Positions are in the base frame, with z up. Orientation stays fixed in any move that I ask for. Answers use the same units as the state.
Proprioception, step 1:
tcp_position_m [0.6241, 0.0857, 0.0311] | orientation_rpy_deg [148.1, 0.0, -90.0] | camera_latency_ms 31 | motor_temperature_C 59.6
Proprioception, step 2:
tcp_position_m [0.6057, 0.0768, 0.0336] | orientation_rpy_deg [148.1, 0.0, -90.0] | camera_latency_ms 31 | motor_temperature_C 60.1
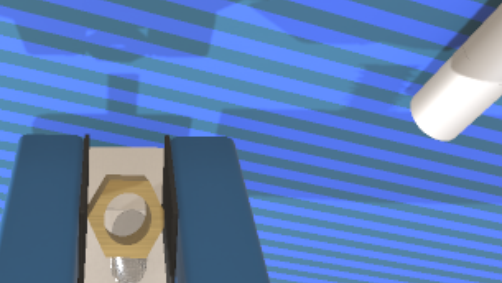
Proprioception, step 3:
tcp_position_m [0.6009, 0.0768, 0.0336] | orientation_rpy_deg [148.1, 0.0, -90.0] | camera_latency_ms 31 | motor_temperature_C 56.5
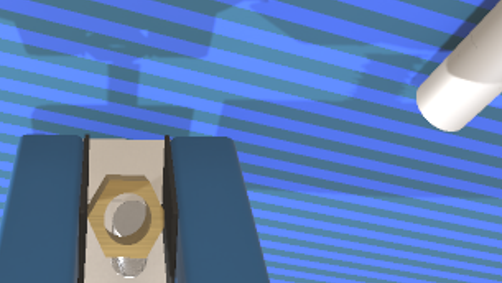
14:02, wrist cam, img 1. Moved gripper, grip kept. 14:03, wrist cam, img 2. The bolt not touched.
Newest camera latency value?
31 ms
